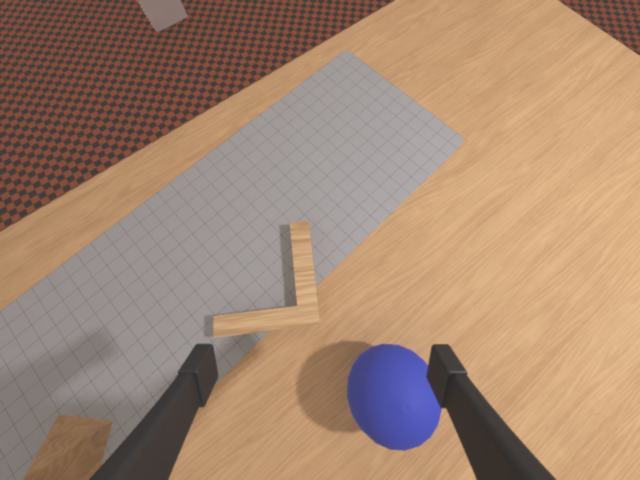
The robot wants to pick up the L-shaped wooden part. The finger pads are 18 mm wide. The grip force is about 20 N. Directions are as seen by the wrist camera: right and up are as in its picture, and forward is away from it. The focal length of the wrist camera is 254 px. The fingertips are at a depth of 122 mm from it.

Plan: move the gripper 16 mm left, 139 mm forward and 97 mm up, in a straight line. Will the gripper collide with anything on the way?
No.
